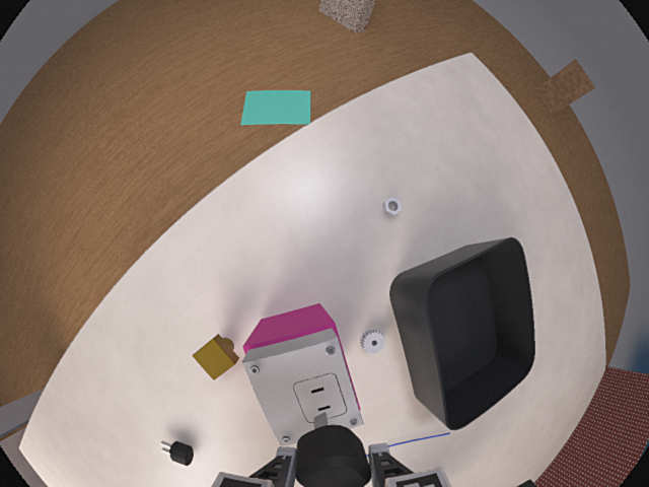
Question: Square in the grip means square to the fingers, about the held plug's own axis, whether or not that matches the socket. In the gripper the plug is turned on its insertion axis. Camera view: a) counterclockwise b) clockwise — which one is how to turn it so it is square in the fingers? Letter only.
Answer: b

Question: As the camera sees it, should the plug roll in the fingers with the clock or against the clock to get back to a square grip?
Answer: with the clock

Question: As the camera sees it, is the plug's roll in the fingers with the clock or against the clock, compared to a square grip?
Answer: against the clock

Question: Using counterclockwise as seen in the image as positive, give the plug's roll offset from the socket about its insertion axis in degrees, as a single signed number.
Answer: 17.0

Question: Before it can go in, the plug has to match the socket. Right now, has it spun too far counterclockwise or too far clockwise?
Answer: counterclockwise

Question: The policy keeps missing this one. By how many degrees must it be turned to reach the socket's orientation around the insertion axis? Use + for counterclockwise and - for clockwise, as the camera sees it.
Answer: -17.0°

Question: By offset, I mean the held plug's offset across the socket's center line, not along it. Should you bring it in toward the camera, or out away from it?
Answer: In toward the camera

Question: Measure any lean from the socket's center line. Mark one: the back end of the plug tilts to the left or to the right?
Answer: left

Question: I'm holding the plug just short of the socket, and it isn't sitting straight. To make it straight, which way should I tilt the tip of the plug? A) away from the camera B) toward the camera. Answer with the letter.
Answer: A
